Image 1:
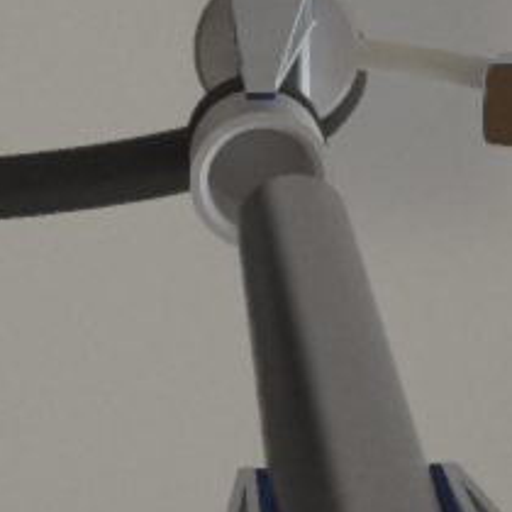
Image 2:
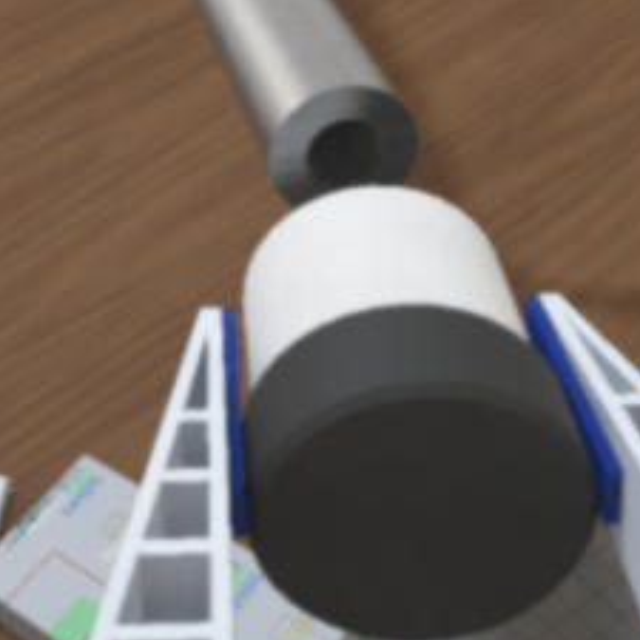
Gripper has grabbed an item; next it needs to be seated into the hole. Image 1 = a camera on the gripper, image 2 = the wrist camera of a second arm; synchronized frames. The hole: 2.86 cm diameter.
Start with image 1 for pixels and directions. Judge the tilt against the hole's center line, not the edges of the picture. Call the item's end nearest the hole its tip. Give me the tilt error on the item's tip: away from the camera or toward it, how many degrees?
Toward the camera, 10°
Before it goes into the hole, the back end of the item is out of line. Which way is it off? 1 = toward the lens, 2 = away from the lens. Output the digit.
2
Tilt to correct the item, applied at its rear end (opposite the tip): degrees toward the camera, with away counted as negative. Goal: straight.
10°
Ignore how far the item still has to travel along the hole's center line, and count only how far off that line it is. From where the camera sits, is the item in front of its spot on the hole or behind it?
behind
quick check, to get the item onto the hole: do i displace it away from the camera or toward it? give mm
toward the camera, 1.3 mm
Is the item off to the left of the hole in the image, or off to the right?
It's off to the right.
